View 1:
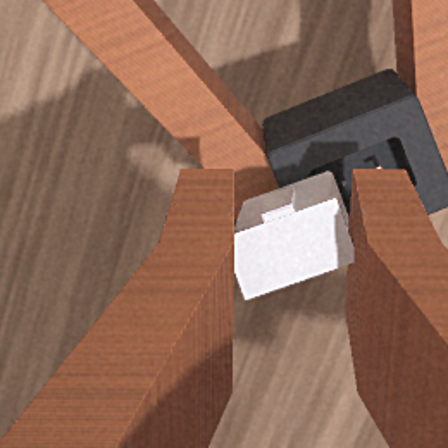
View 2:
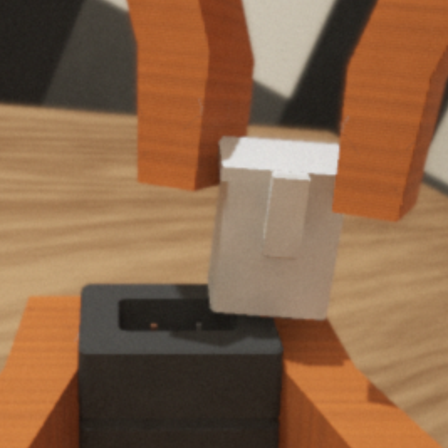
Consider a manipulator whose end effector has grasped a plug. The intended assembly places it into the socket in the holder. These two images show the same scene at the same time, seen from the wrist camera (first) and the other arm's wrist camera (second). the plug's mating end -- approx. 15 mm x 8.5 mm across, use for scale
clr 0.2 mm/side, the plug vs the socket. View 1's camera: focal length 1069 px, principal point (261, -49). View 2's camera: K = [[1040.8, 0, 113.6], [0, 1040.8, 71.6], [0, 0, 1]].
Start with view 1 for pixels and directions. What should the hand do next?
Tilt the plug's back end 4 deg right and 6 deg farther from the camera, pivoting on its leading end. Move the plug 11.7 mm right and 0.7 mm closer to the camera. Then guide it straight in.

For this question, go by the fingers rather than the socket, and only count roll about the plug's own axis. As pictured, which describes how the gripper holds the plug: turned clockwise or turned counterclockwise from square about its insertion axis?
It's held turned counterclockwise from square.

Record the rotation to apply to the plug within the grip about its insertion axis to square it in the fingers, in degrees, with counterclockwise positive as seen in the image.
-21°
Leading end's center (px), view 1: (295, 211)
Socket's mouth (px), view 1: (363, 178)
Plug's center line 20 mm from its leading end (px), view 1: (290, 247)
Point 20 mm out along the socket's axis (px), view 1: (382, 221)
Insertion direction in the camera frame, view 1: [-0.04, -0.08, 1.00]
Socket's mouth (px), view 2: (176, 314)
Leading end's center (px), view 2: (265, 299)
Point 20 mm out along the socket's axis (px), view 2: (179, 172)
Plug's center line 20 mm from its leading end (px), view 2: (284, 163)
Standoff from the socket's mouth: 2.2 mm
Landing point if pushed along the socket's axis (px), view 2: (264, 314)
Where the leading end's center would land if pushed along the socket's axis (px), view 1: (294, 206)

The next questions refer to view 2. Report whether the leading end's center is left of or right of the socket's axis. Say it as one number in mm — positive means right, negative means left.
+11.6

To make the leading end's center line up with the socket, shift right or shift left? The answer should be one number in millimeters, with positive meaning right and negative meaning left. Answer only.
-11.6
